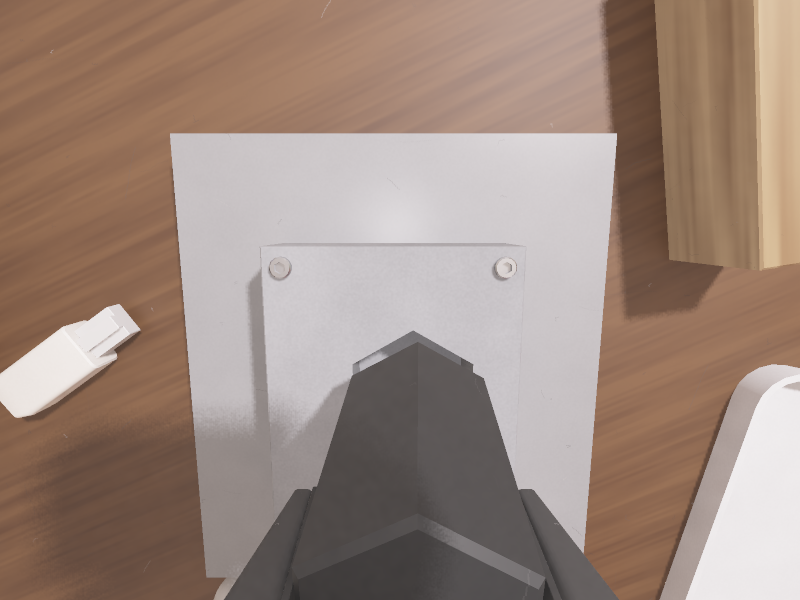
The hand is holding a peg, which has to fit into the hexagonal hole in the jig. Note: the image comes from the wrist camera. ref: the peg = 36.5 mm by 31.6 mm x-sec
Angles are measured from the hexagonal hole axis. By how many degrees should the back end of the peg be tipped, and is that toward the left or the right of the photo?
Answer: 4°, toward the right.
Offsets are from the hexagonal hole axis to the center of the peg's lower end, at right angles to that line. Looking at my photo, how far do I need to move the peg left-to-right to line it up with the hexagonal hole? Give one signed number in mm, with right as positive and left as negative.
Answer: -0.8 mm
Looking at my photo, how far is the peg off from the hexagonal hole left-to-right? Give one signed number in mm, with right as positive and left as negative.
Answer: +0.8 mm
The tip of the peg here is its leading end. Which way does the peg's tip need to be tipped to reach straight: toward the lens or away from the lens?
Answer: Away from the lens, by 8°.
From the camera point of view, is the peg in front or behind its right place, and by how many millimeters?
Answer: In front, 2.0 mm
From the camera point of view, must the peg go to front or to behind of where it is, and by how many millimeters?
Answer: To behind, 2.0 mm
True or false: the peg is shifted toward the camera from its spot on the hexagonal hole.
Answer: True
